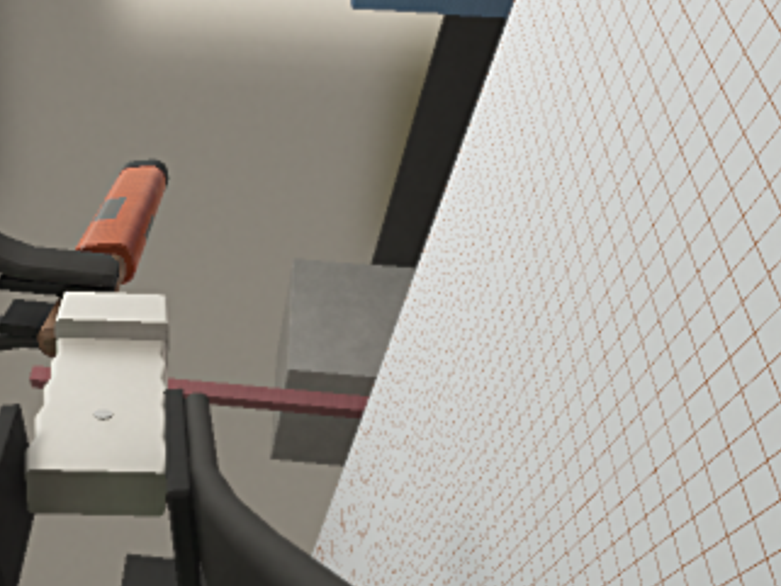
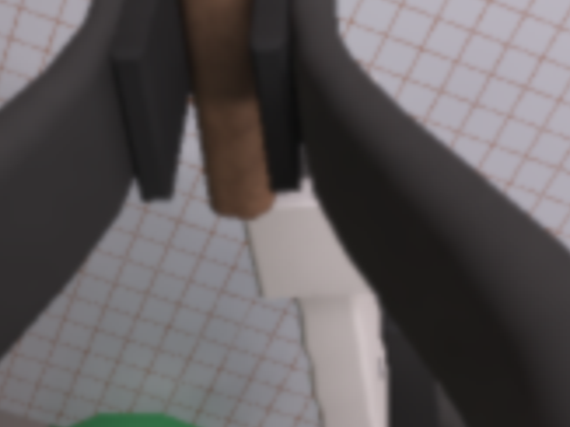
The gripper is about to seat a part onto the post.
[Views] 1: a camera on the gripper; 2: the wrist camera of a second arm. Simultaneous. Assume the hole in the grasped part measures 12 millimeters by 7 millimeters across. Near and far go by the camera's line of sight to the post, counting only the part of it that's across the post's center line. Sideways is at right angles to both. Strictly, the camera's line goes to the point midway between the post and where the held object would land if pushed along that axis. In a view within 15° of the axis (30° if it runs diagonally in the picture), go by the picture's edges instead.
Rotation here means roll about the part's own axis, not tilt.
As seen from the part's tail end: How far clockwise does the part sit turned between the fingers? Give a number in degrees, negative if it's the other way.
8
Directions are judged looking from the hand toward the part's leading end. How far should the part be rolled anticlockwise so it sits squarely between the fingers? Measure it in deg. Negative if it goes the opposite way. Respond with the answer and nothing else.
8
